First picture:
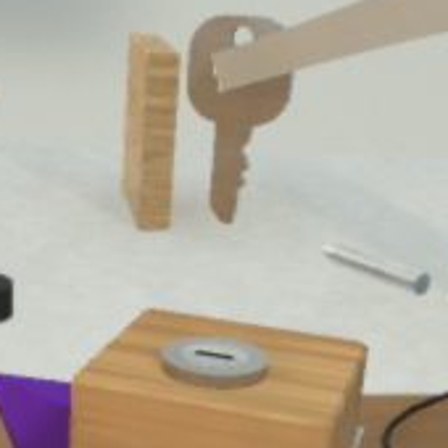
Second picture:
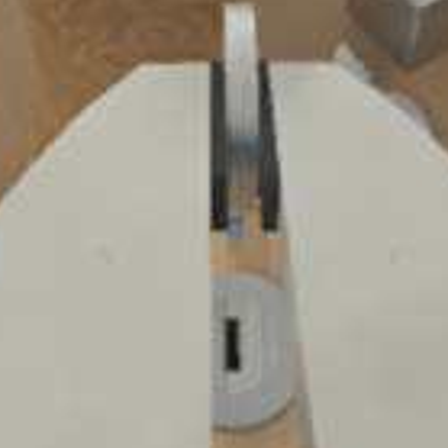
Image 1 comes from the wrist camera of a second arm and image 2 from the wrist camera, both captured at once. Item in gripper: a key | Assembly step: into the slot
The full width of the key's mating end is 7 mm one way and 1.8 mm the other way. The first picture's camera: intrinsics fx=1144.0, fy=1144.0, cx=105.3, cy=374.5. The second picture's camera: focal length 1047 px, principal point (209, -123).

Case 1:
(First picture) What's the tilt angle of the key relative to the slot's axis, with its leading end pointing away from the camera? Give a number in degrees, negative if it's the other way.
-0.4
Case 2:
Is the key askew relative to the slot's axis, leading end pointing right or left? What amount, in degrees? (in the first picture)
Right, 0.1°
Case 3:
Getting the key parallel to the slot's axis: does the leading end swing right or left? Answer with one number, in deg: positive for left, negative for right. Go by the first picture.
0.1
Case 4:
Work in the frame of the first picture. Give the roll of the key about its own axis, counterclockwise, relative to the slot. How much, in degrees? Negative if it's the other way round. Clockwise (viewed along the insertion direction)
0.0
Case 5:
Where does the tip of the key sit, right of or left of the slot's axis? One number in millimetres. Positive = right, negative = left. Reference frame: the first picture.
0
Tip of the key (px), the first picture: (227, 222)
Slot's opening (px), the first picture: (214, 355)
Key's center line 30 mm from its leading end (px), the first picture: (241, 55)
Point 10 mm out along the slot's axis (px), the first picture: (218, 306)
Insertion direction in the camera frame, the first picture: [-0.05, 0.93, 0.37]
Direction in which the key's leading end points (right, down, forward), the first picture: [-0.05, 0.93, 0.37]
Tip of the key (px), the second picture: (234, 246)
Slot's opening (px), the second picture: (232, 344)
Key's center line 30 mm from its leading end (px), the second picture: (239, 92)
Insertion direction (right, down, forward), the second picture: [0.00, 0.74, 0.67]
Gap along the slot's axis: 26 mm
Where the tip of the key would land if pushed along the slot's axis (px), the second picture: (232, 346)
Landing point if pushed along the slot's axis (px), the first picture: (215, 355)
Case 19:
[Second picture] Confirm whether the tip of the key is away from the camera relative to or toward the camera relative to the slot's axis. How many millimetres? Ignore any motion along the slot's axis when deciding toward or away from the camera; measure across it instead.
0 mm
